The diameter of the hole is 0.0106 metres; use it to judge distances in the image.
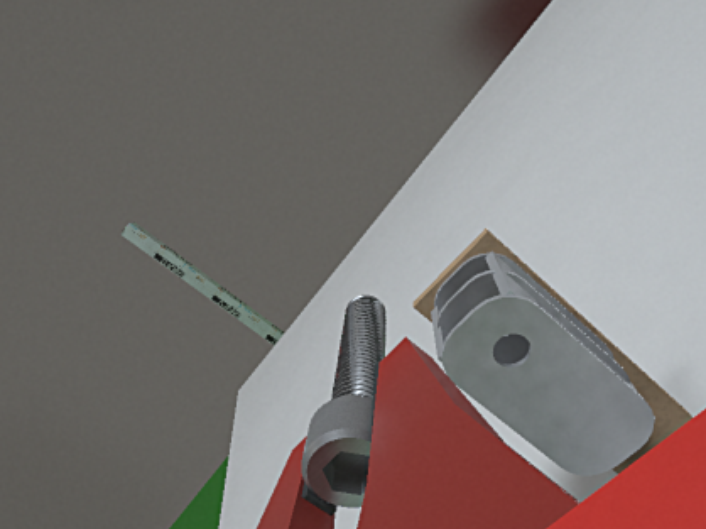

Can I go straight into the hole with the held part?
No. Shift the held part 35.3 mm right and 25.6 mm away from the camera. Then push it straight in.

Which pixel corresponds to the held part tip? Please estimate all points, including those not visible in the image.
(366, 312)

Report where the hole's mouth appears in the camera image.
(511, 350)

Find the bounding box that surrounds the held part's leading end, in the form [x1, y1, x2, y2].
[346, 294, 385, 330]

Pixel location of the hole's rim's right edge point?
(531, 347)

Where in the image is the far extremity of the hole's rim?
(513, 367)

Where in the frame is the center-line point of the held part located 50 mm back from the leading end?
(354, 441)

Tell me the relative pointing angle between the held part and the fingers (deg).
0 degrees

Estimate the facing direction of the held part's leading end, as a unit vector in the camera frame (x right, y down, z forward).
[0.00, -0.43, 0.90]

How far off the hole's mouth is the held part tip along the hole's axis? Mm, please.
14.4 mm

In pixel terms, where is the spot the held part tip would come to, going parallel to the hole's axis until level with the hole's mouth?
(368, 289)

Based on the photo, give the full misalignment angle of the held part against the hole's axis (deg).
0 degrees
